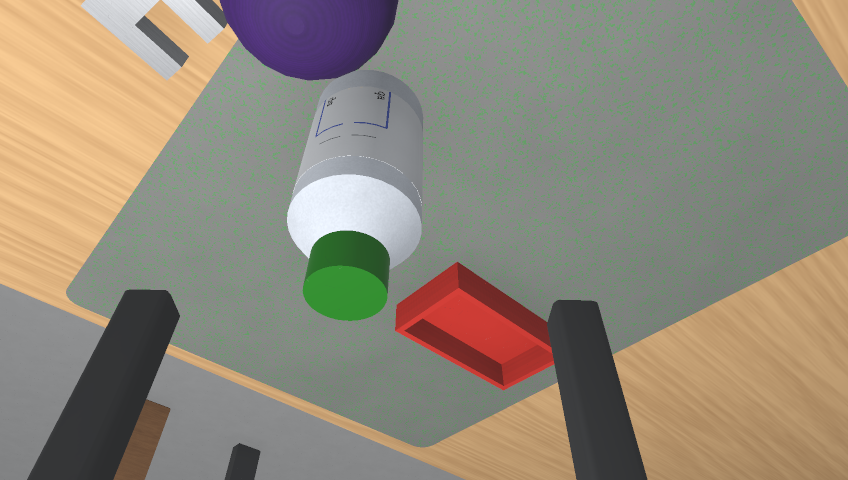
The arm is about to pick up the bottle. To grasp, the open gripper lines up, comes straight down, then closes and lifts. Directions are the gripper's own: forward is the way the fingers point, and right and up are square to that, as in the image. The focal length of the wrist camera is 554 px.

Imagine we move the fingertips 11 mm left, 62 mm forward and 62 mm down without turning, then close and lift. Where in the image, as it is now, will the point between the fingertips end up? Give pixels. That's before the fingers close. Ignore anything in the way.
(357, 282)

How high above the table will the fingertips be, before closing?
85 mm

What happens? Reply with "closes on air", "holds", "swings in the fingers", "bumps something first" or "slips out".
slips out
